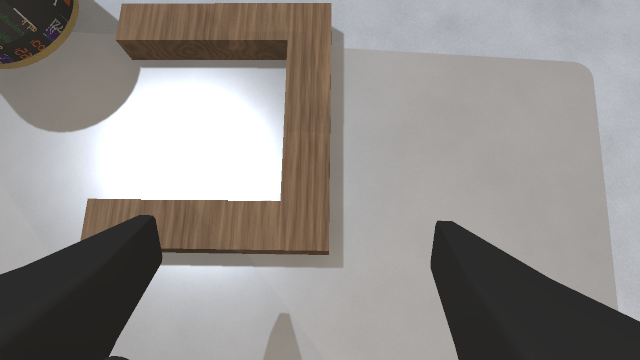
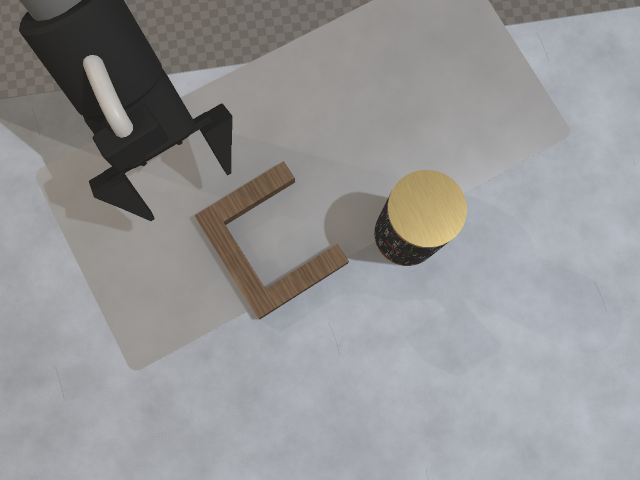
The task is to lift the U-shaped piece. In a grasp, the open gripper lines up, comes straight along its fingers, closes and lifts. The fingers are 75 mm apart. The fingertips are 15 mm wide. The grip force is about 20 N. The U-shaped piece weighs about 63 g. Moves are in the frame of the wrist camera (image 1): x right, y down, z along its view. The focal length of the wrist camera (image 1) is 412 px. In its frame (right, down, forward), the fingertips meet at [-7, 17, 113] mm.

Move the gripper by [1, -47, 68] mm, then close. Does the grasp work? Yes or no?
No

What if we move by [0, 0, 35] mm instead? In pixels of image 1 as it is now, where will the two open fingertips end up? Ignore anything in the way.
[196, 224] and [406, 228]

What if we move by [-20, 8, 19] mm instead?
[118, 255] and [352, 260]

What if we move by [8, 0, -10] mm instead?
[175, 243] and [476, 249]

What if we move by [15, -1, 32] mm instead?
[235, 221] and [450, 225]

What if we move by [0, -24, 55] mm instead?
[211, 159] and [395, 162]

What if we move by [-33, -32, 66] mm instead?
[143, 143] and [314, 145]

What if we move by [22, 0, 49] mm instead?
[262, 220] and [454, 224]
